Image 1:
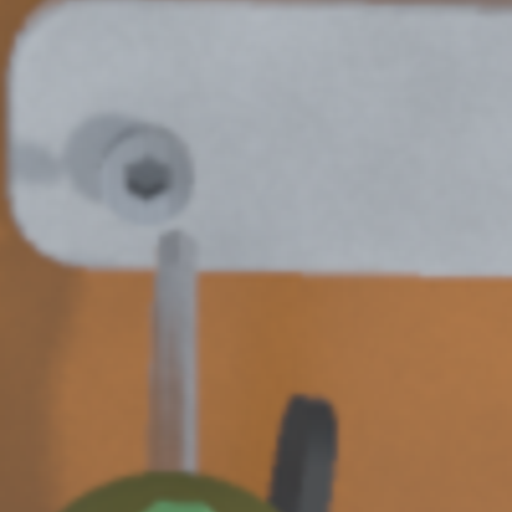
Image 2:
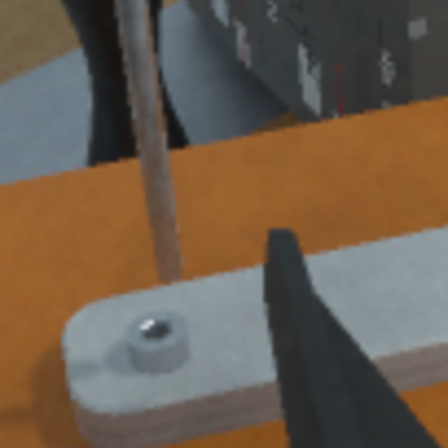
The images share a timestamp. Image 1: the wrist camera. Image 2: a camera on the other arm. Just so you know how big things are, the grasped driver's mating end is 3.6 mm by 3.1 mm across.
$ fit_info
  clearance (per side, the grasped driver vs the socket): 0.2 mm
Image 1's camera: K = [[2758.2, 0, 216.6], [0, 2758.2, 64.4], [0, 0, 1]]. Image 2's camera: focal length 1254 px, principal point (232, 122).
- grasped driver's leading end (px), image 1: (175, 246)
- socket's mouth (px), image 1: (146, 181)
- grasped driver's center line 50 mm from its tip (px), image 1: (171, 482)
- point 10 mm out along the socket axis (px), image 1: (143, 211)
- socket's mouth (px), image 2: (156, 330)
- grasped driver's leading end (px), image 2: (171, 276)
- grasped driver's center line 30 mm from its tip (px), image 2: (141, 67)
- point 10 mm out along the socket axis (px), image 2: (145, 268)
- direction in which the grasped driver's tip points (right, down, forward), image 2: [0.09, 0.85, 0.51]
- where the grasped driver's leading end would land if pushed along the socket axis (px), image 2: (180, 339)
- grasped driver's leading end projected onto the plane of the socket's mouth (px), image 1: (177, 215)

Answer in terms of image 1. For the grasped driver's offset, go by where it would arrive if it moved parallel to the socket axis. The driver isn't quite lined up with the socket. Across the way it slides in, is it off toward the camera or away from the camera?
away

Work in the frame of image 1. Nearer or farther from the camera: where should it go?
nearer

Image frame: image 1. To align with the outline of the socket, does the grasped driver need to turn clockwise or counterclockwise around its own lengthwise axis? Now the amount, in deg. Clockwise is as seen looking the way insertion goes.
Unclear from this view: somewhere between 16 deg clockwise and 15 deg counterclockwise. I'd look again from closer, or from another side.

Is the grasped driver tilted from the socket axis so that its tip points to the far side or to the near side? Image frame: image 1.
near side

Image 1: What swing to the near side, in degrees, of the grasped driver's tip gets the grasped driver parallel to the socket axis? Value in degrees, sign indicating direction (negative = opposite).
-2

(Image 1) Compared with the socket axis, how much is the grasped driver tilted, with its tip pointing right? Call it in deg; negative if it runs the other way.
-1
